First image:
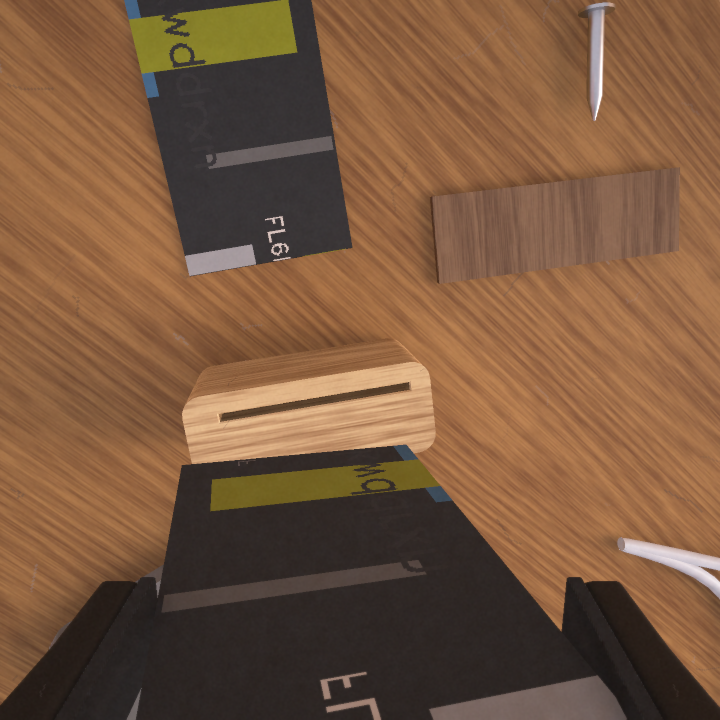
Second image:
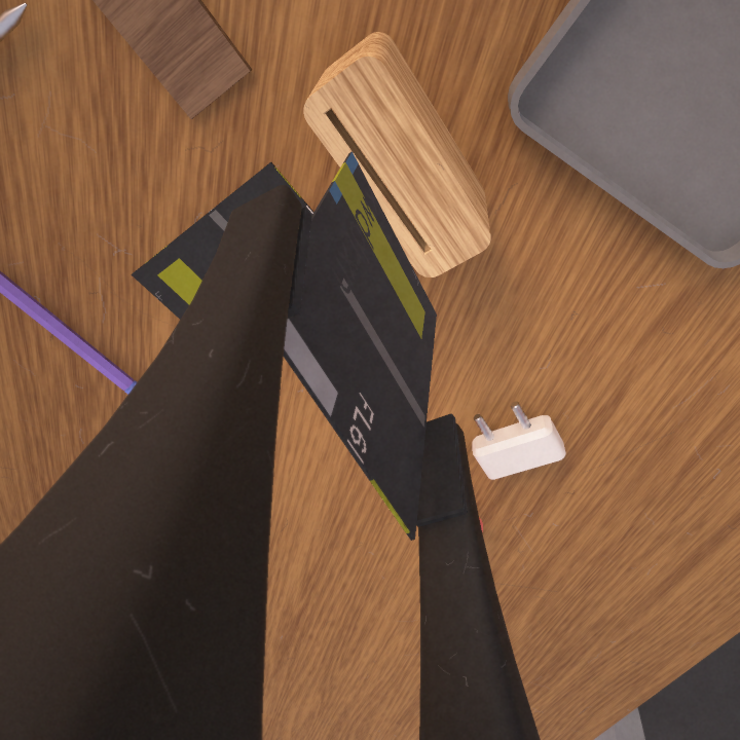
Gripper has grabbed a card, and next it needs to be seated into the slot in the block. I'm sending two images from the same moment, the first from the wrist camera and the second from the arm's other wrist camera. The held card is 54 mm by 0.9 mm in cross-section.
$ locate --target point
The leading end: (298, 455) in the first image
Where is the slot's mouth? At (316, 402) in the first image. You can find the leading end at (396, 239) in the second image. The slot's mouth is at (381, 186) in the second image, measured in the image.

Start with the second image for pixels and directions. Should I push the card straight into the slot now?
No. Tilt the card's rear end 3° right and 4° farther from the camera, pivoting on its leading end. Turn it 7° counterclockwise, as seen from its rear end. Shift the card 7.0 mm left and 2.6 mm closer to the camera. Then guide it straight in.
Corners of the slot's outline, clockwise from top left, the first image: (218, 414), (409, 382), (409, 390), (220, 422)
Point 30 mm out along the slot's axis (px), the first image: (324, 439)
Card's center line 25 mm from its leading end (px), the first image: (313, 502)
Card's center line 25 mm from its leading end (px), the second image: (385, 278)
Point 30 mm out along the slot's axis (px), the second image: (372, 228)
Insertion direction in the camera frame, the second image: [0.08, -0.62, 0.78]
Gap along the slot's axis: 28.9 mm
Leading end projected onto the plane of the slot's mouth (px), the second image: (401, 197)
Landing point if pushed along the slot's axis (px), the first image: (295, 416)
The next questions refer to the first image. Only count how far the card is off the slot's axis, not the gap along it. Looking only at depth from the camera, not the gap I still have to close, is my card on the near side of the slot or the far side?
It's on the far side.
